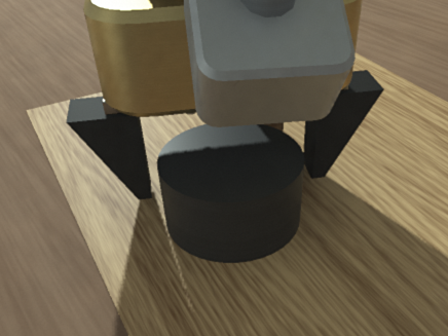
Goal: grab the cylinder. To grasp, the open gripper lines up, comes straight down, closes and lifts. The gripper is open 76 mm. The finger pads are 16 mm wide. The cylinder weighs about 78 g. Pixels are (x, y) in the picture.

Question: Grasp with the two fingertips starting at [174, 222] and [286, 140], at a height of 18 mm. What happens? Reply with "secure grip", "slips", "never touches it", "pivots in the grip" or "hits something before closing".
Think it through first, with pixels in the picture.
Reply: Way in: clear.
The fingers overlap it by 13 mm from their tips.
Width at the pads: 59 mm
Once gripped, the pads press on it head-on.
Weight: about 78 g
Center of mass: [231, 188], 2 mm horizontally from the middle of where it's gripped
The pads can hold that.
Answer: secure grip
